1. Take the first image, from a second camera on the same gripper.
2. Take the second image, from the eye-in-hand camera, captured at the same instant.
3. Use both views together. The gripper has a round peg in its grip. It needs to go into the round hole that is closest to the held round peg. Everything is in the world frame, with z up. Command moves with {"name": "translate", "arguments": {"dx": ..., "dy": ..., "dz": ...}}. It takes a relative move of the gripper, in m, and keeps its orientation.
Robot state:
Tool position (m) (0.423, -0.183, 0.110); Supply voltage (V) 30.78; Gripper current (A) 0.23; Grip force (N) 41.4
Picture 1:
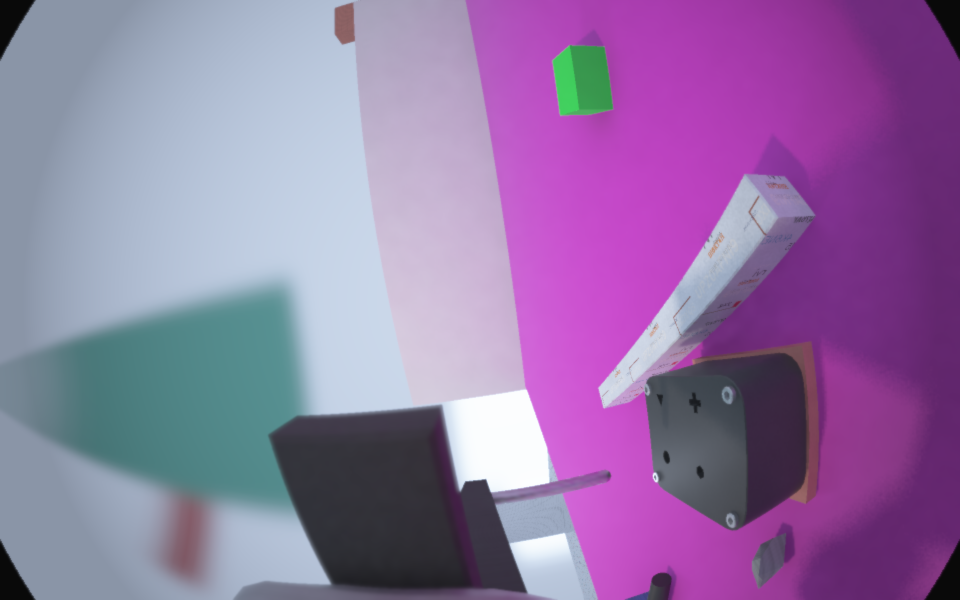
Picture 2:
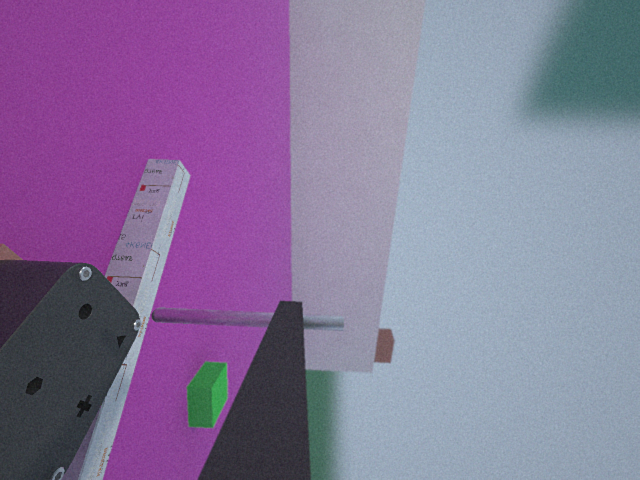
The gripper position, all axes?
(0.423, -0.183, 0.110)
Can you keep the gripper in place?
{"name": "translate", "arguments": {"dx": 0.000, "dy": 0.000, "dz": 0.000}}
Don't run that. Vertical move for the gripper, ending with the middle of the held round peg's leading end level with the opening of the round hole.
{"name": "translate", "arguments": {"dx": 0.000, "dy": 0.000, "dz": -0.025}}
